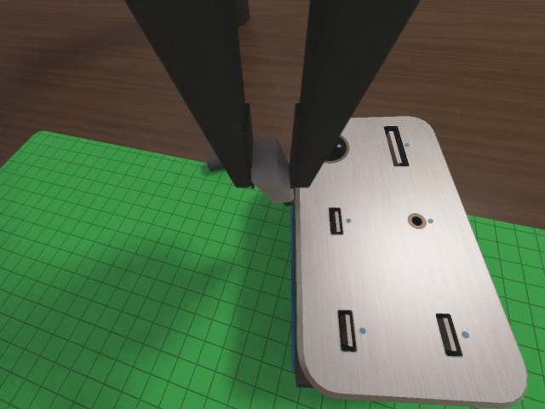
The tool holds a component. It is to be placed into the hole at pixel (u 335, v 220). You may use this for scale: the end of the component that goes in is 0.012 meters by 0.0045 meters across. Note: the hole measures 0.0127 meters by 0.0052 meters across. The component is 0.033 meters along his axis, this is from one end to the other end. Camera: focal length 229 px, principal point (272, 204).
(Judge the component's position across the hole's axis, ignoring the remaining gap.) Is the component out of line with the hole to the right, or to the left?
left
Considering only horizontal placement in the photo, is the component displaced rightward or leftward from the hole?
It's displaced leftward.
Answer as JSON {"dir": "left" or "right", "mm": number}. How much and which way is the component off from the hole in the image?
{"dir": "left", "mm": 22.0}
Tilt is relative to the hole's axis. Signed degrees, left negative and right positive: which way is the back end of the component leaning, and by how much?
-12.2°
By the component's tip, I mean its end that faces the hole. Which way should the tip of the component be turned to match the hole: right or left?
Left
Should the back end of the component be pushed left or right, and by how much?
Right, 12.2°
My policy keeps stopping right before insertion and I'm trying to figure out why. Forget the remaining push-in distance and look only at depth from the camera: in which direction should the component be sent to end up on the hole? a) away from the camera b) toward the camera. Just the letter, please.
b
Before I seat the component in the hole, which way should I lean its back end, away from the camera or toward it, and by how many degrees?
Away from the camera, by 12.3 degrees.
